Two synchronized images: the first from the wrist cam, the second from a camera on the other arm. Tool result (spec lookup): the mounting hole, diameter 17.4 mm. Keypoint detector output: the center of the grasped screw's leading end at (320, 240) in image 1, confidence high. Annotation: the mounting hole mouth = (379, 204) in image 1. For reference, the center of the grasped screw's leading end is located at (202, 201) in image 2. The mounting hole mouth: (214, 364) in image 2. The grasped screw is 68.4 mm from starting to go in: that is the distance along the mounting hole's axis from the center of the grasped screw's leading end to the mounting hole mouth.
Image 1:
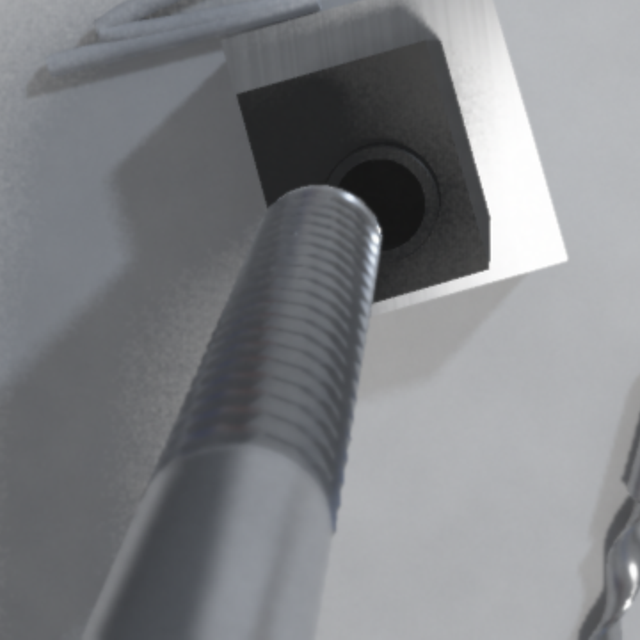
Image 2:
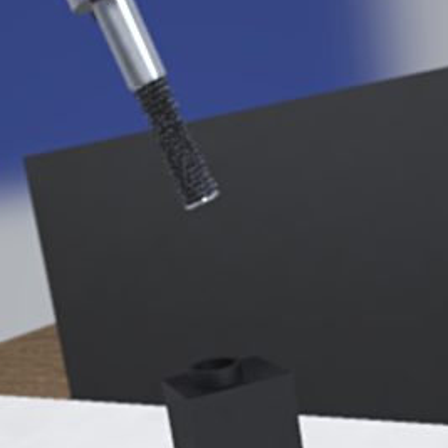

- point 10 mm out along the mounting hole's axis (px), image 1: (373, 213)
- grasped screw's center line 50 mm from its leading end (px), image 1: (238, 518)
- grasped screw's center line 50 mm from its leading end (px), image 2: (149, 85)
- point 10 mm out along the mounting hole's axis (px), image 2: (211, 341)
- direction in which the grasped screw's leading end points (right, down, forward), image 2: [0.42, 0.88, 0.20]
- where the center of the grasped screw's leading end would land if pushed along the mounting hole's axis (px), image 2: (228, 361)
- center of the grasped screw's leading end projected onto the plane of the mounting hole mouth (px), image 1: (378, 174)
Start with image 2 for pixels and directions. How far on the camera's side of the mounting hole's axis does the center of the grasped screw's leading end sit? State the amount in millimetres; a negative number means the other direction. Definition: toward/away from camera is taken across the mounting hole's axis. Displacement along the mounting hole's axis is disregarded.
-0.4
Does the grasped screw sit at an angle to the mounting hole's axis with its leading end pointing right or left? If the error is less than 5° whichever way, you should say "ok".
right
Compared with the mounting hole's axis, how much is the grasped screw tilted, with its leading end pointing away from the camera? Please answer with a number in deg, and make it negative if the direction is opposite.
2
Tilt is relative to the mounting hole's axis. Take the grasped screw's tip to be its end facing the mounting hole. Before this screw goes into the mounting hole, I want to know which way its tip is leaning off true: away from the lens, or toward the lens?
Away from the lens
